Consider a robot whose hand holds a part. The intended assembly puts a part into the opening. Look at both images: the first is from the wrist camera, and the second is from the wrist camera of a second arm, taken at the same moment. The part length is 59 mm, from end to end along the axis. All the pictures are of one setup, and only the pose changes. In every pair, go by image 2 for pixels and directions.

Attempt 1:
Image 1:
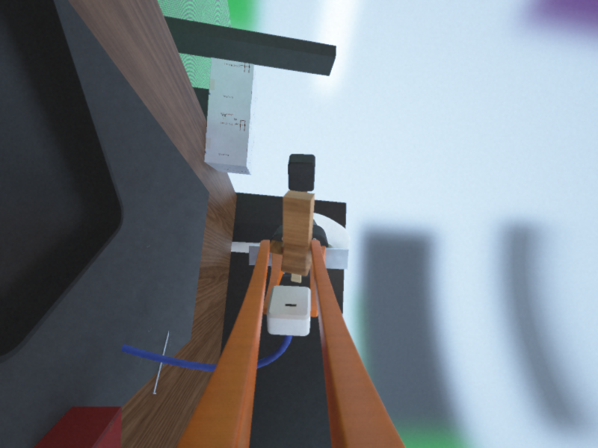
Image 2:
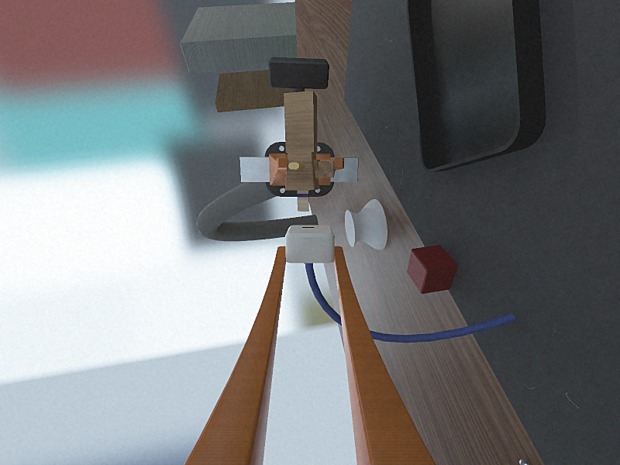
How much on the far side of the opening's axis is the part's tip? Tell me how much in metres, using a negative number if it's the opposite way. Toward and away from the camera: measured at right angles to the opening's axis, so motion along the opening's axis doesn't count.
-0.010

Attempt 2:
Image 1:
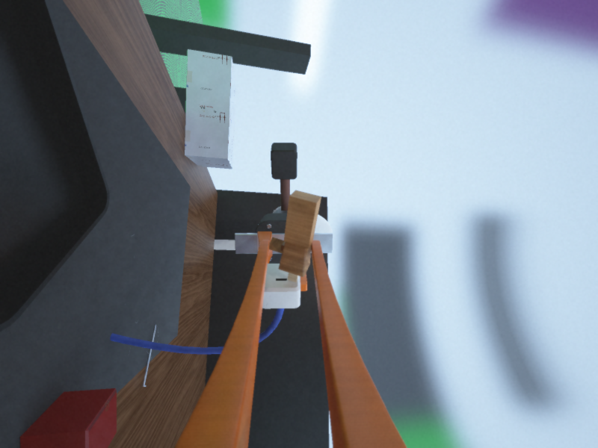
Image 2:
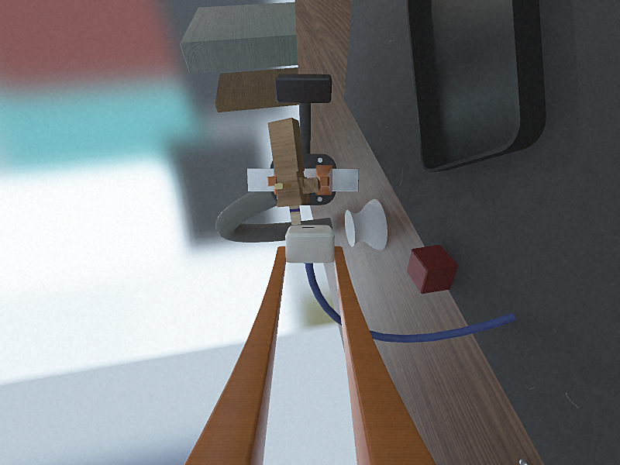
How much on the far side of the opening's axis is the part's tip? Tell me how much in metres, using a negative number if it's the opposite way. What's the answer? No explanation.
0.003

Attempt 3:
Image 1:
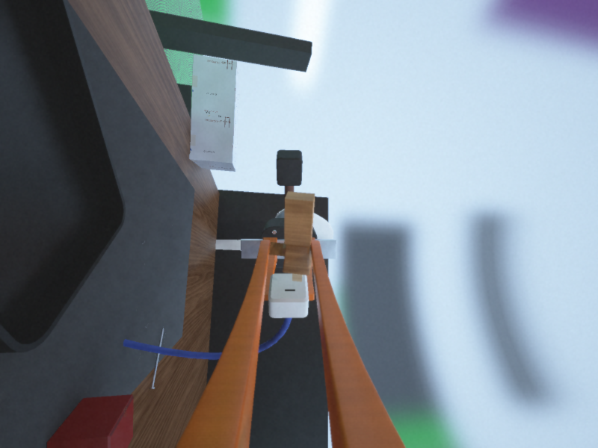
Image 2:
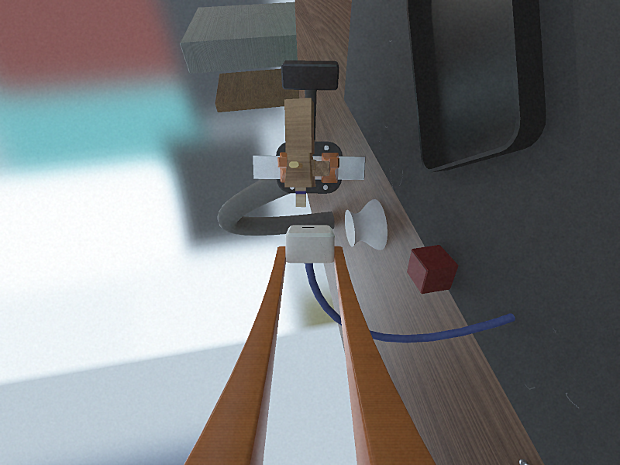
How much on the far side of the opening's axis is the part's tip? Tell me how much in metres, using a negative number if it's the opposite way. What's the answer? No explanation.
0.004

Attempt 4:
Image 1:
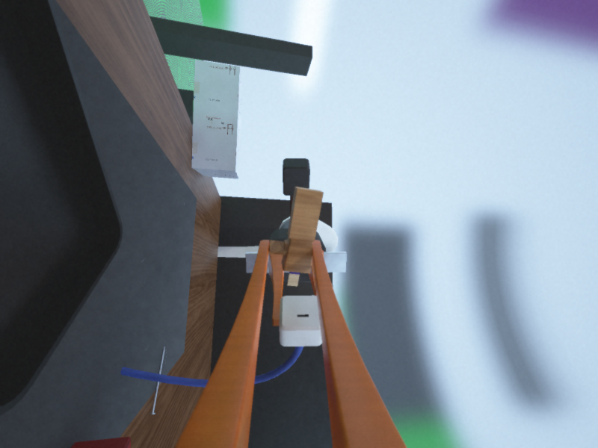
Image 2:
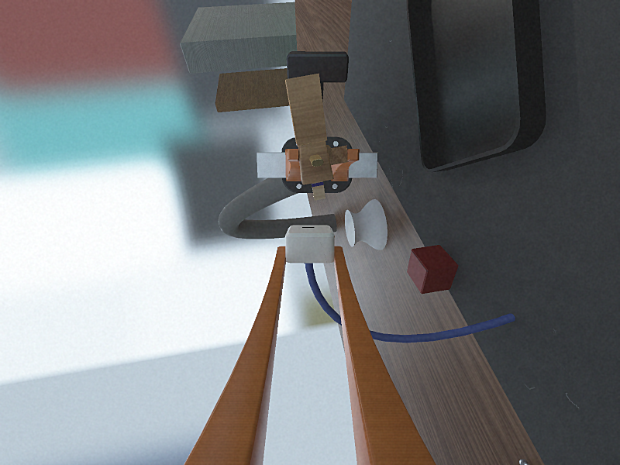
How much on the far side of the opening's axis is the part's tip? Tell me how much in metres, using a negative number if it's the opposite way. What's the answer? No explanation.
-0.008

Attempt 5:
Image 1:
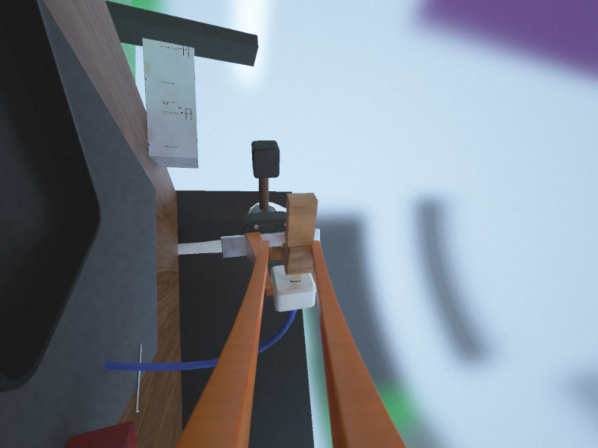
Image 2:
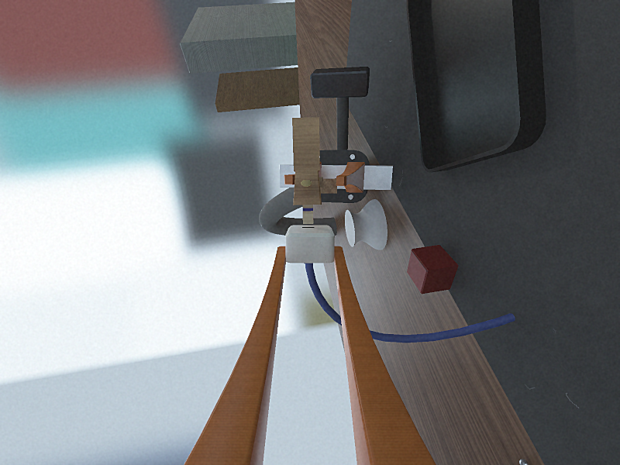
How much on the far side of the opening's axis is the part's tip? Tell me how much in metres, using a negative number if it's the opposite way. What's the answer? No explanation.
0.002

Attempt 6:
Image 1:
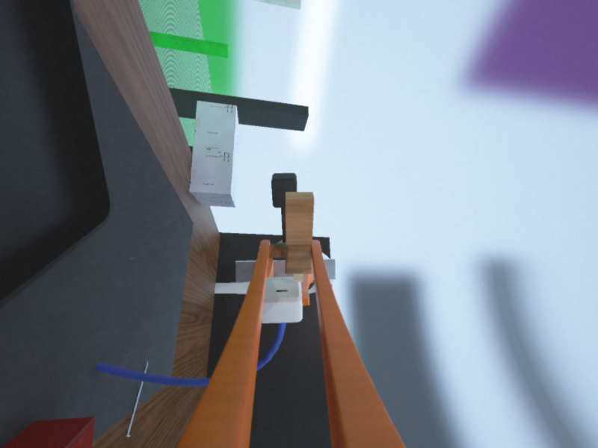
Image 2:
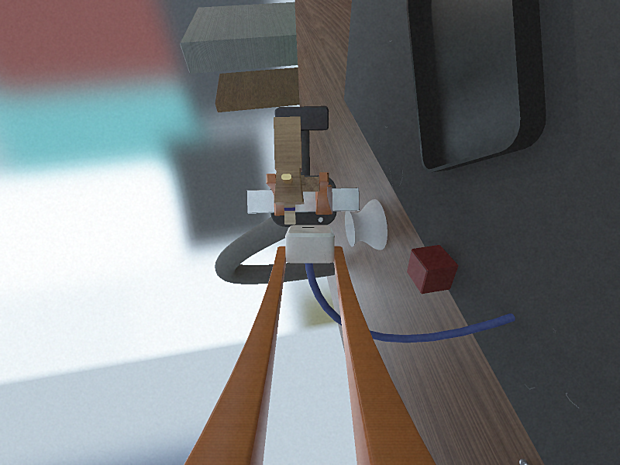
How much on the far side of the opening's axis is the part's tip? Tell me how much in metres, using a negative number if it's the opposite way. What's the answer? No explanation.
-0.006
